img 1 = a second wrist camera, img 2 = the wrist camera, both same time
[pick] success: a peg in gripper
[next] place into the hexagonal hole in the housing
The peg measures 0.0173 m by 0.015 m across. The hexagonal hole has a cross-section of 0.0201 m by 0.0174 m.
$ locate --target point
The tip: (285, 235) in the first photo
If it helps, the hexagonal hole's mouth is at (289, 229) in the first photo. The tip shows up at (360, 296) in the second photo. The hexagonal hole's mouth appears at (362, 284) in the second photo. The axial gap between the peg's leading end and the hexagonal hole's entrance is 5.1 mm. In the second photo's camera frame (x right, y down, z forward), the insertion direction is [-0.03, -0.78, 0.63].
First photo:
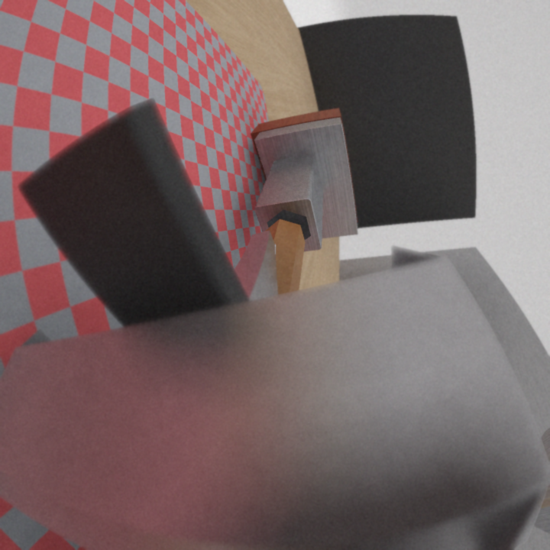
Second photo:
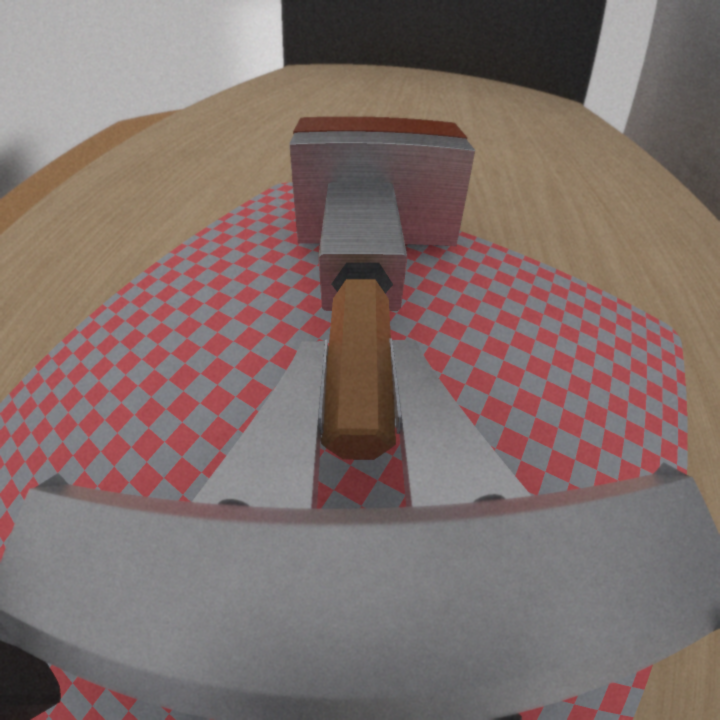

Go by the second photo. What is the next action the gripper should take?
It's lined up and straight, so guide it straight in.
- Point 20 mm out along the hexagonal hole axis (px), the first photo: (283, 258)
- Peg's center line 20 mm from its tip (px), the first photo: (278, 266)
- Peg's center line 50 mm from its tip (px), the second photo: (358, 441)
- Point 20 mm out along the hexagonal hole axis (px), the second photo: (363, 328)
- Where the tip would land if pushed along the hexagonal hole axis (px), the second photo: (360, 286)
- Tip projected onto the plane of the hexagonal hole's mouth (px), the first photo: (286, 228)
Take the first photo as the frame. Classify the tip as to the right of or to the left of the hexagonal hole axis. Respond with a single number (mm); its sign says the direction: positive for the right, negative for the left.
-1.0
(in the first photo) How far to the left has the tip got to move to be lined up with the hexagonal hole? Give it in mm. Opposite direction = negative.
-1.0
